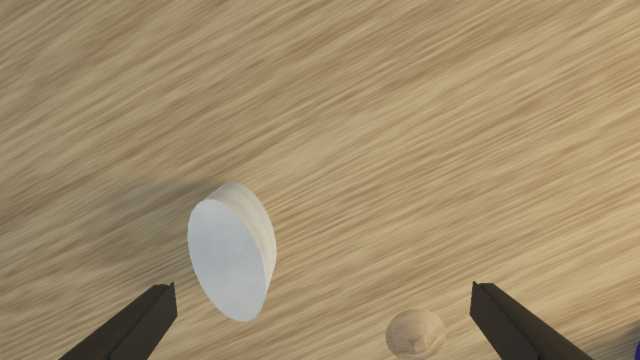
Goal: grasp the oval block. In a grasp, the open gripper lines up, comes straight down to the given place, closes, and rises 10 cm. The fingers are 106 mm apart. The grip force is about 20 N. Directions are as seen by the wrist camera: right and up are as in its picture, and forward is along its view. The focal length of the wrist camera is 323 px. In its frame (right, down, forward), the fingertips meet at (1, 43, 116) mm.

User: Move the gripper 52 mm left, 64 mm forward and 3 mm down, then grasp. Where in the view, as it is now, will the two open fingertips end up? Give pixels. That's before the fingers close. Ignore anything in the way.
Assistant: (134, 262) and (324, 261)

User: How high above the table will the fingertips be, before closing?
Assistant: 31 mm

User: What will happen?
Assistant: It's held firmly, and lifts cleanly.

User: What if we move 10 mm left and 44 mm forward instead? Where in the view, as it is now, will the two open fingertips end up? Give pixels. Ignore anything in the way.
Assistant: (194, 266) and (408, 265)

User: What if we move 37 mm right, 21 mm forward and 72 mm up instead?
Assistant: (285, 112) and (535, 110)

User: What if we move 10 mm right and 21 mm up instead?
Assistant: (202, 239) and (497, 238)

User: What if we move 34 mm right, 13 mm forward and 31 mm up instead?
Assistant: (275, 209) and (541, 208)

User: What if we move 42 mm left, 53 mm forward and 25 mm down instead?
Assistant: (140, 310) and (342, 309)

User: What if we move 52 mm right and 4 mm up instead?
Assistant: (319, 289) and (614, 287)

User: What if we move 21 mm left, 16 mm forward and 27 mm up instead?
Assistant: (142, 219) and (401, 217)
